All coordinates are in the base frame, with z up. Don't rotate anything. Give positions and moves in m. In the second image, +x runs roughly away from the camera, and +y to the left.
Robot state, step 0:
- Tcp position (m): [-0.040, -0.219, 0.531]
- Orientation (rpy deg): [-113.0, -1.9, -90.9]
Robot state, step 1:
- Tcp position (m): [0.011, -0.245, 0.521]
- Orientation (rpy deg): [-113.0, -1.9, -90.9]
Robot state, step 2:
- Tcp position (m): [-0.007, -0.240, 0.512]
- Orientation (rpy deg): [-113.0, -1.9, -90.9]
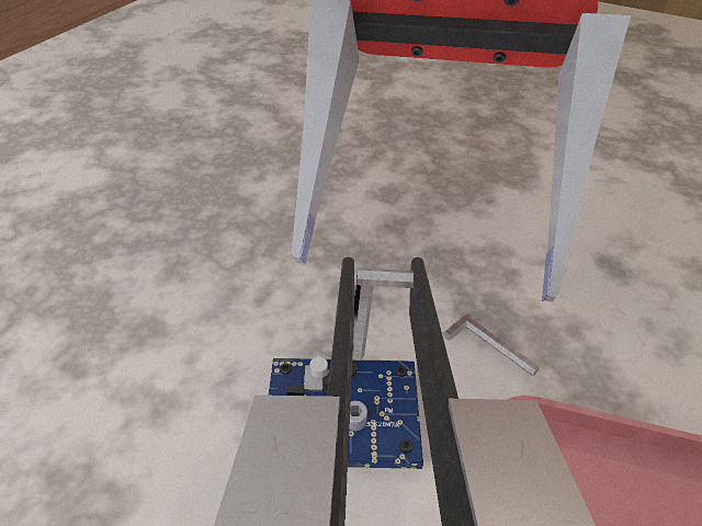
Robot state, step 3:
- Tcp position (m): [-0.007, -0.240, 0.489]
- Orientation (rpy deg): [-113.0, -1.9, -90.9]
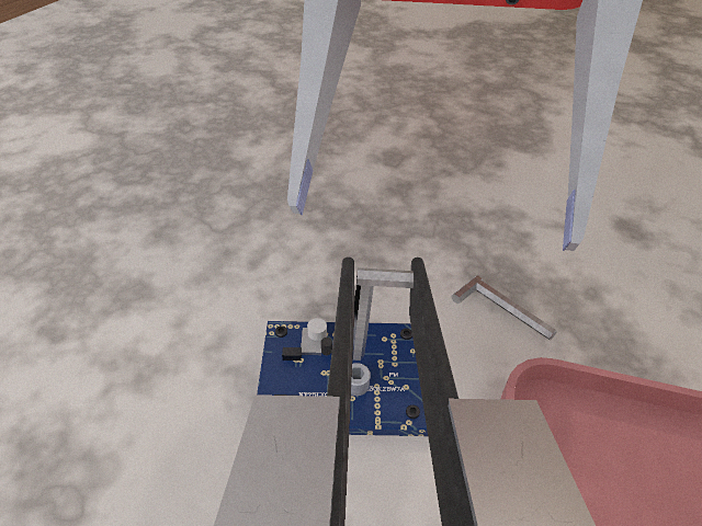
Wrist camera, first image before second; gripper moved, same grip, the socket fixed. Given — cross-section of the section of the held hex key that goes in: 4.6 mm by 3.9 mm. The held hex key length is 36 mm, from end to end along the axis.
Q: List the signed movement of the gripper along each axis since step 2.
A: [0.000, 0.000, -0.023]
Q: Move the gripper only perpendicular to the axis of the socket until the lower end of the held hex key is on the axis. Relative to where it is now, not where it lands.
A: [0.001, 0.000, 0.000]
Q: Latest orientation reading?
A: [-113.0, -1.9, -90.9]
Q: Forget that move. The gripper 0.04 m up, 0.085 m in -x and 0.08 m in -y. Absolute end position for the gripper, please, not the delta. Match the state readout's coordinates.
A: [-0.092, -0.320, 0.529]
